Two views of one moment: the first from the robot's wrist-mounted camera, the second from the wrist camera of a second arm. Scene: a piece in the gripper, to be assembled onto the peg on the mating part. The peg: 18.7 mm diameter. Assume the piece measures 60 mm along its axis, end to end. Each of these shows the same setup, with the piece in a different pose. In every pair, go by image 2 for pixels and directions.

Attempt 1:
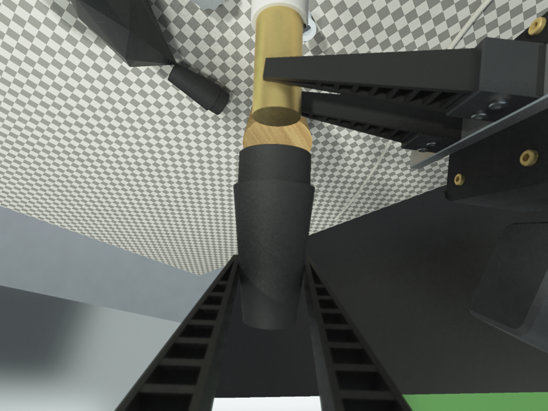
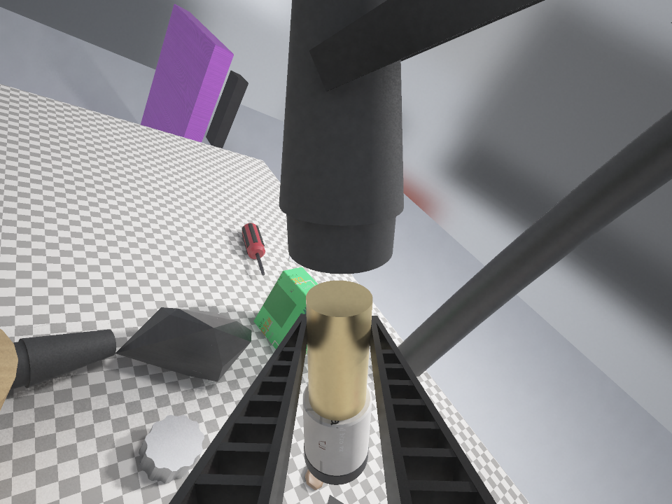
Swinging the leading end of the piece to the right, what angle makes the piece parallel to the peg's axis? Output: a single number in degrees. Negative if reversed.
0.0
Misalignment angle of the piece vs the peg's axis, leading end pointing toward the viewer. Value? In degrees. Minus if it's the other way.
0.0
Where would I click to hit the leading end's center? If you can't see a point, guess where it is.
(340, 249)
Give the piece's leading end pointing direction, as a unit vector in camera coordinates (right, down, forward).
[-0.01, 0.90, 0.43]

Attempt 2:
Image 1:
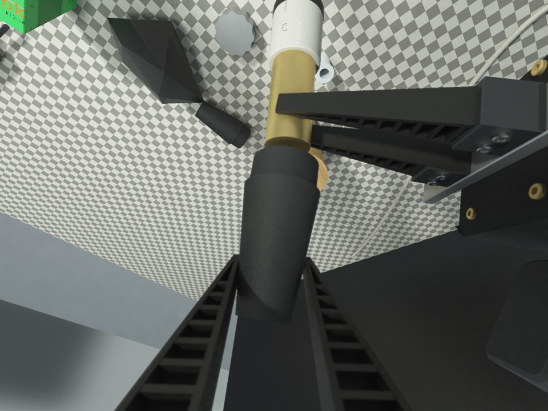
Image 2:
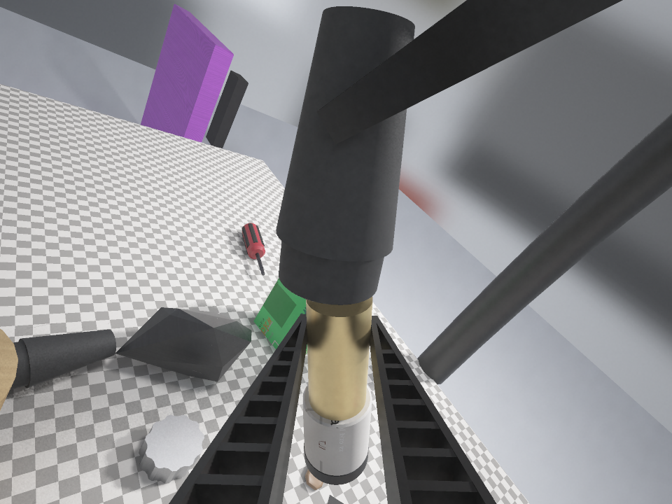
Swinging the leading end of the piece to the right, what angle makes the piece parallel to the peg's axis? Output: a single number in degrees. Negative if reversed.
7.7
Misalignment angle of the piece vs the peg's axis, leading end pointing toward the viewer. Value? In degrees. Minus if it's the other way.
2.6
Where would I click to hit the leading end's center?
(328, 278)
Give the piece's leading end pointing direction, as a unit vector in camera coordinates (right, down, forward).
[-0.15, 0.91, 0.39]

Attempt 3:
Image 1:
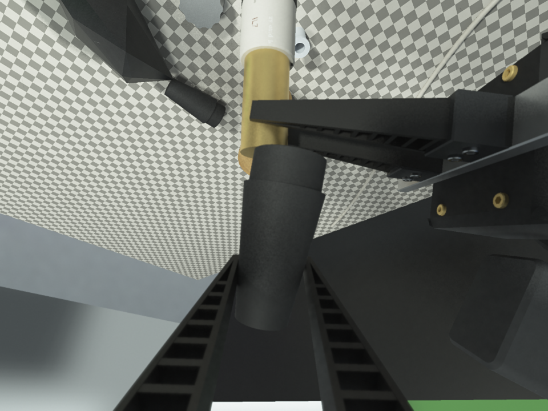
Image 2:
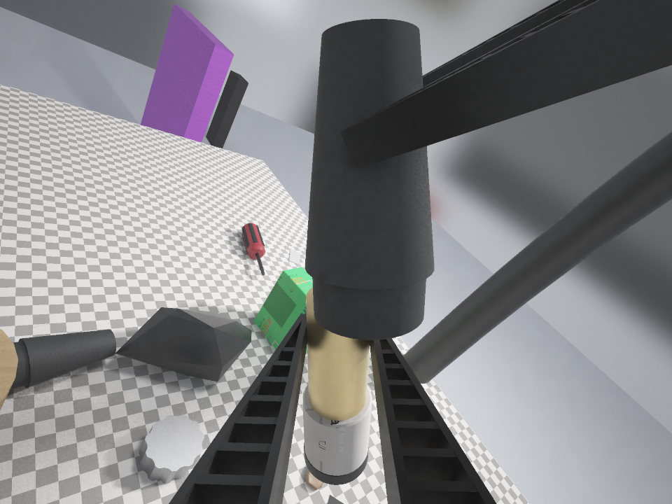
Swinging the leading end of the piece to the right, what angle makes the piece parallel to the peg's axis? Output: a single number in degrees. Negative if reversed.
-2.6
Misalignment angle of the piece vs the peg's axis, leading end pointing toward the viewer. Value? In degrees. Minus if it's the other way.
8.3
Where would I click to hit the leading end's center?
(368, 311)
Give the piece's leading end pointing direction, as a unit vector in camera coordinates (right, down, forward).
[0.02, 0.96, 0.29]
